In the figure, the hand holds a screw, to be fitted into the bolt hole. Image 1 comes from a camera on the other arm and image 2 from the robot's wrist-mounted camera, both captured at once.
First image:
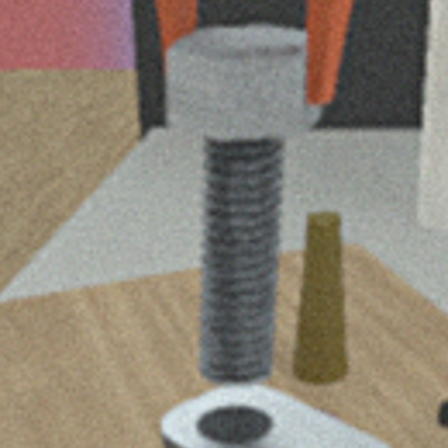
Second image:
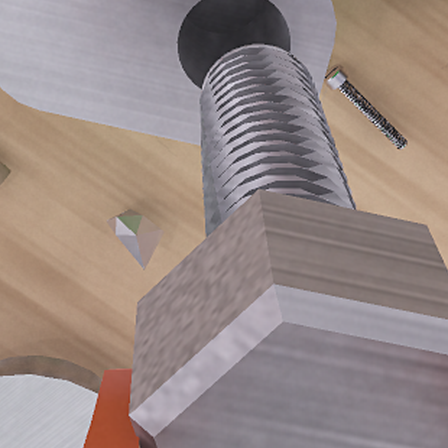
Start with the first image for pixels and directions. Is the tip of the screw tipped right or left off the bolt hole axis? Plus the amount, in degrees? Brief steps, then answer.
Tip at (235, 372)
50 mm back along its center line: (242, 177)
If it were straight, that would be at (232, 181)
The difference has a component of 10.8 px right
At about 4.27 px/mm, that's 10.8 / 4.27 = 2.5 mm
Its tail end leans asin(2.5 / 50) = 3° that way, so its tip points left
So: left, 3 deg
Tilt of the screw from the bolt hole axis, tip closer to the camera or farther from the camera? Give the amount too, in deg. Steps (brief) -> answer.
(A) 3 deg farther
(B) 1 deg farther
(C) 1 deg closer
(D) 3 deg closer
If it were straight, the screw would be seen about 62° from end-on
It's seen about 65° from end-on
Its tail end leans 65 - 62 = 3° farther from the camera, so its tip points closer to the camera
So: D
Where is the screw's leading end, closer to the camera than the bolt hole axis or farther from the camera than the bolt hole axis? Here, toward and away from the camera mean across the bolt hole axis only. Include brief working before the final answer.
The first image: tip at (235, 372), bolt hole at (234, 424)
The second image: tip at (257, 96), bolt hole at (234, 44)
Let g be the gap along the axis, d the offset away from the first image's camera, and s the offset to the right in the first image
s ≈ 0.6 mm
In the first image it looks 13.2 mm out along the axis: 0.86 g + 0.5 d = 13.2
In the second image it looks 9.3 mm out along the axis: 0.29 g + 0.89 d + 0.35 s = 9.3
Solving: g = 11.6 mm, d = 6.4 mm
So: farther
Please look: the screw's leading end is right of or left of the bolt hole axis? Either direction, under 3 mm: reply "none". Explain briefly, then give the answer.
Tip at (235, 372), bolt hole at (234, 424)
Gap along the axis ≈ 11.5 mm
Pushed straight in, it lands at (236, 411)
Its miss has a component of 2.1 px right
Scale that way ≈ 3.81 px/mm
Offset = 2.1 / 3.81 = 0.6 mm
So: none
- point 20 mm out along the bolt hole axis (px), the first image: (233, 354)
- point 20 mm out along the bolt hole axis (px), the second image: (242, 80)
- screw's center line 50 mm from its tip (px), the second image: (289, 266)
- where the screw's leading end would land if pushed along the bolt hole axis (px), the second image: (251, 74)
